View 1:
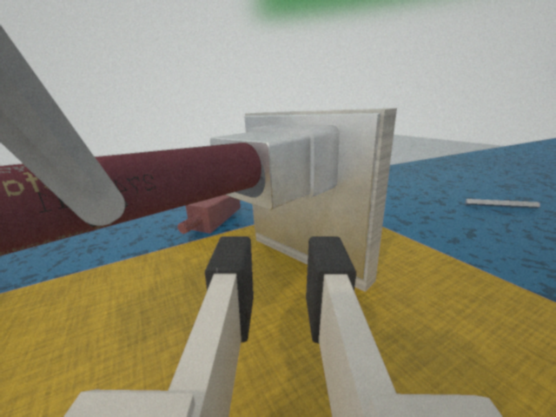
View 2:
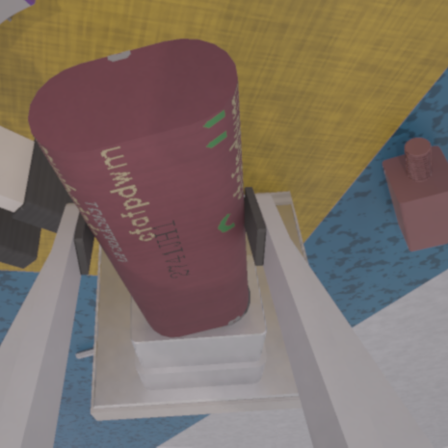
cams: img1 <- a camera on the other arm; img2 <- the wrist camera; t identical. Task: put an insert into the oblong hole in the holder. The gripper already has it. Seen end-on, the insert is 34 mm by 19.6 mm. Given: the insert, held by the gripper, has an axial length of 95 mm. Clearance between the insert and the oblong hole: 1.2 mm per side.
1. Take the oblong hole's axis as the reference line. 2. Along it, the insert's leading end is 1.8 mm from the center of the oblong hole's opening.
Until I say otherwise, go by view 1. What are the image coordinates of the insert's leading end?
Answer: (234, 166)
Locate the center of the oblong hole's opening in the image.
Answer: (238, 171)
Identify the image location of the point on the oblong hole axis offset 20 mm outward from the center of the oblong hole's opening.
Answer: (199, 181)
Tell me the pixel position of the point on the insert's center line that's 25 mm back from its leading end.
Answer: (184, 175)
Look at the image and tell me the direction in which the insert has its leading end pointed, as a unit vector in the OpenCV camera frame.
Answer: [0.66, -0.27, 0.70]
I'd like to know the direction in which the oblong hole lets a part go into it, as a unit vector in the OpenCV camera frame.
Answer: [0.71, -0.32, 0.63]
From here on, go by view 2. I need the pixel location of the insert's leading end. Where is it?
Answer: (196, 301)
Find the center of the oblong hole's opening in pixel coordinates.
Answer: (195, 296)
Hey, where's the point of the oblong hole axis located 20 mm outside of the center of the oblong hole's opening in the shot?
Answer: (192, 267)
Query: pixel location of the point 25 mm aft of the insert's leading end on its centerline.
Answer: (186, 270)
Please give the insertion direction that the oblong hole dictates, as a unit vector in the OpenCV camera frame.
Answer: [0.09, 0.61, 0.78]
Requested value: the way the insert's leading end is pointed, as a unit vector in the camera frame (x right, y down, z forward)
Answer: [0.17, 0.55, 0.82]
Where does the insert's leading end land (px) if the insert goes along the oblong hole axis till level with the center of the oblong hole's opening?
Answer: (196, 304)
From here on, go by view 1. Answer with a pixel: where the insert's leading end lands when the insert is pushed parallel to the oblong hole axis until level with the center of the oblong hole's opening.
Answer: (237, 165)
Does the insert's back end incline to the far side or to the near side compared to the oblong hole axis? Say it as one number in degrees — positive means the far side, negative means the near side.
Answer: -5
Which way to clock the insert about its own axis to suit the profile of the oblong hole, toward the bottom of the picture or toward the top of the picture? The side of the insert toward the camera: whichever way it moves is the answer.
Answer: down
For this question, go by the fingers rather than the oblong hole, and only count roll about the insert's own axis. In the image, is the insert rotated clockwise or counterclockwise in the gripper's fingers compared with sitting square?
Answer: counterclockwise
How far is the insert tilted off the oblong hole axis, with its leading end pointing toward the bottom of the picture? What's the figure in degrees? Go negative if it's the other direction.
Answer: 2
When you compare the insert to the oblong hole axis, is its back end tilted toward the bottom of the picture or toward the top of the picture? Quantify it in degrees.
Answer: 2° up
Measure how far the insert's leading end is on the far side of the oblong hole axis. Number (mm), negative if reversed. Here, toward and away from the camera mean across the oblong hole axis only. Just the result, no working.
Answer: -0.6
